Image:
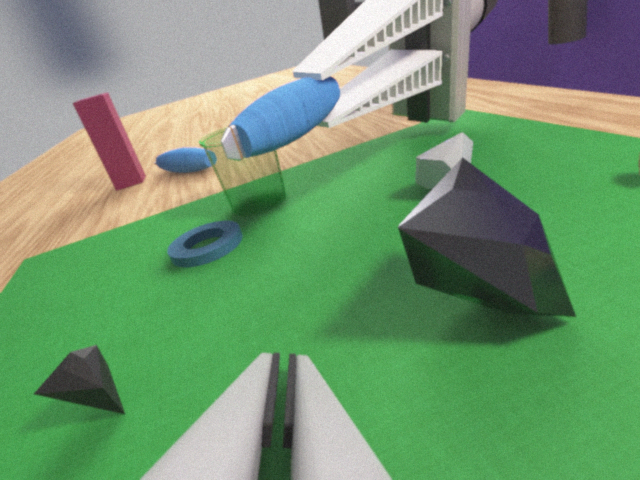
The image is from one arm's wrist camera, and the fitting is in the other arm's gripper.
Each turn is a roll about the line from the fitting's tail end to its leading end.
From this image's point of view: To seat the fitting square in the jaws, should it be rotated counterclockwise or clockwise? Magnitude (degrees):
clockwise, 9°
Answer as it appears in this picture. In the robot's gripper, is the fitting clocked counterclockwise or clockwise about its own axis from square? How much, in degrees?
counterclockwise, 9°
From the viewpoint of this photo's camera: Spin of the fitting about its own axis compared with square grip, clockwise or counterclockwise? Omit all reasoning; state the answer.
counterclockwise
